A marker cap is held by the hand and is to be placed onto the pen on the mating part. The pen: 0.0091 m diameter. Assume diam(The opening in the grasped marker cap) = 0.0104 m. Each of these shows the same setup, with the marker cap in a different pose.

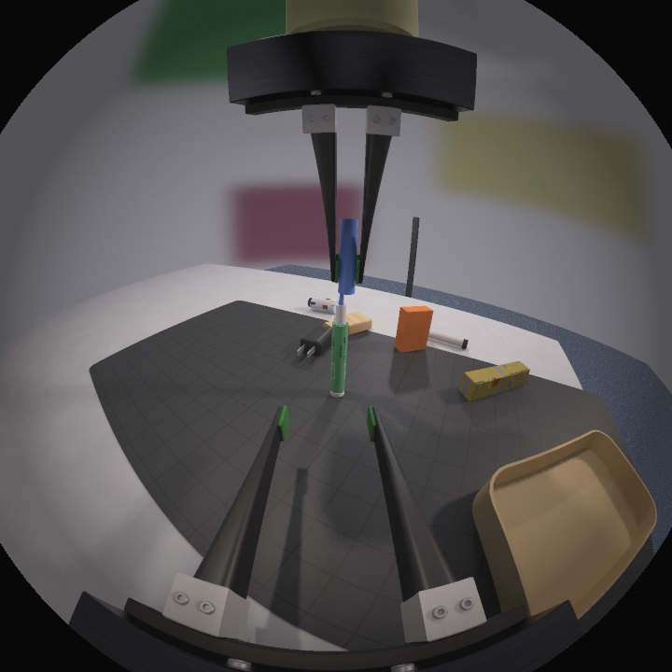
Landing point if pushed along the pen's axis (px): (346, 292)

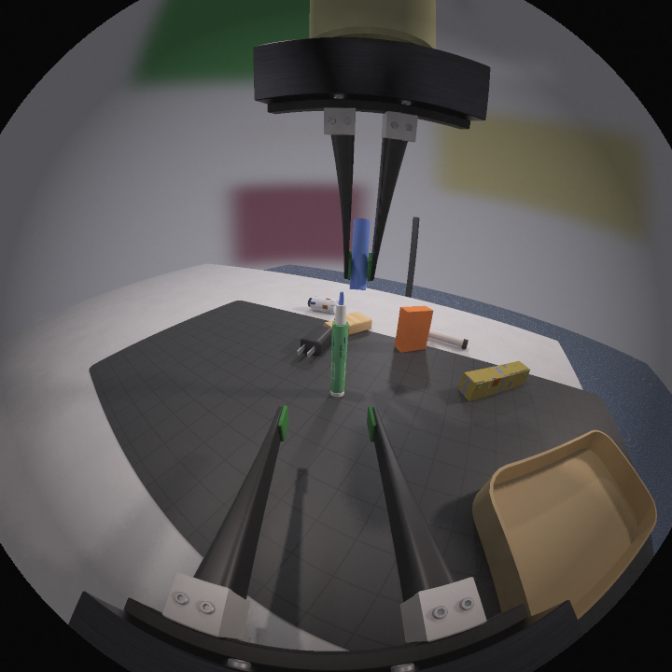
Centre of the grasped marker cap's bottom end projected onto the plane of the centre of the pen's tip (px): (357, 291)
